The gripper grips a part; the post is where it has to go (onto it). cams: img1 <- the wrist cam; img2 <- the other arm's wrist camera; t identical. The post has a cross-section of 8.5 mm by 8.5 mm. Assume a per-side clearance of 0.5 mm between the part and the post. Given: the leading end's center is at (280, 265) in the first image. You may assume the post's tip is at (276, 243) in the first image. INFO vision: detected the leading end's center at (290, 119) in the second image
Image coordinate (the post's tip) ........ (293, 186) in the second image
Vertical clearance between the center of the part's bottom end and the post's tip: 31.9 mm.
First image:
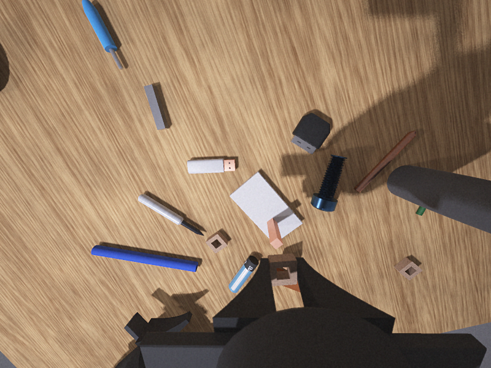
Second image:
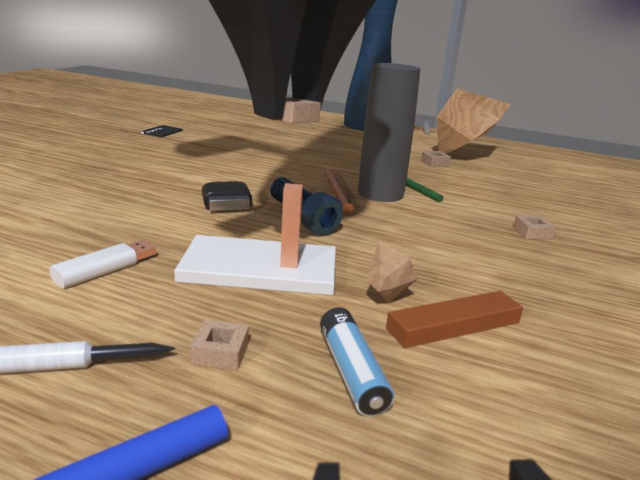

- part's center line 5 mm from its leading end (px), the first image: (282, 270)
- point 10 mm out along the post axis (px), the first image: (278, 250)
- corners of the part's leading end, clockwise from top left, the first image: (267, 254), (293, 253), (293, 275), (268, 277)
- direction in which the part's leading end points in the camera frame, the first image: [-0.05, -0.21, 0.98]
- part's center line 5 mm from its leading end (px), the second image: (291, 108)
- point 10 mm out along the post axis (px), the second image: (294, 166)
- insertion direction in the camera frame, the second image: [-0.07, 0.90, 0.43]
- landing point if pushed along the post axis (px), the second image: (287, 185)
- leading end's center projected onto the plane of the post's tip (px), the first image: (275, 241)
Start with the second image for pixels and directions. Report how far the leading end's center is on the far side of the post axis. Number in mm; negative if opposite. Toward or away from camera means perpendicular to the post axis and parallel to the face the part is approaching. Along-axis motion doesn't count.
1
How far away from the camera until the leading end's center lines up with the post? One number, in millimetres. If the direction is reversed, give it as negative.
-1
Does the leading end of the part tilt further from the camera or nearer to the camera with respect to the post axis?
nearer
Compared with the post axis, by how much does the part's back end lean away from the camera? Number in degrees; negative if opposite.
6
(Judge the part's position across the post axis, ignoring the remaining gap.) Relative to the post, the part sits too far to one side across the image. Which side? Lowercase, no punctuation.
left
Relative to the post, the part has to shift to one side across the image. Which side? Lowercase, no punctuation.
right
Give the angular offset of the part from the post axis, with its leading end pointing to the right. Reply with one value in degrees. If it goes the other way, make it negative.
-2
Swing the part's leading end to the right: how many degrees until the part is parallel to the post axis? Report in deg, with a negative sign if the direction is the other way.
2
